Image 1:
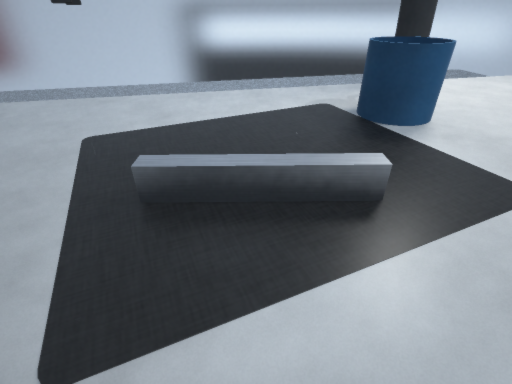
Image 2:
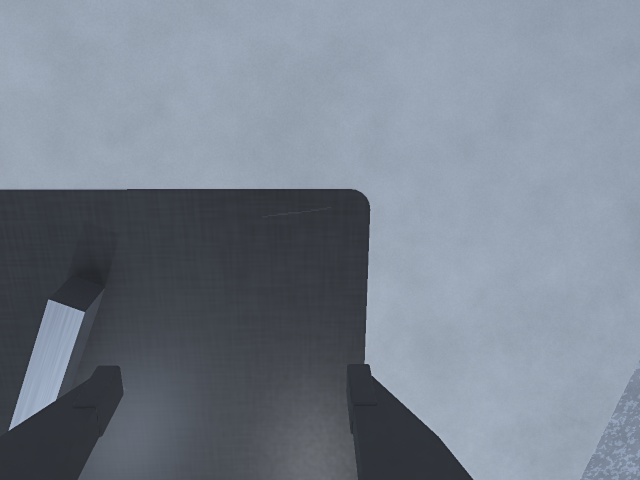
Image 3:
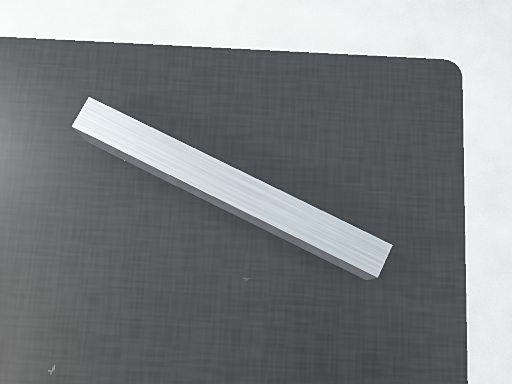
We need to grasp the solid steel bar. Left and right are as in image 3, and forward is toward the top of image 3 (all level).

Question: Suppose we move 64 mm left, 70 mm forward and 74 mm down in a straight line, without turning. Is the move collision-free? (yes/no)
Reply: yes
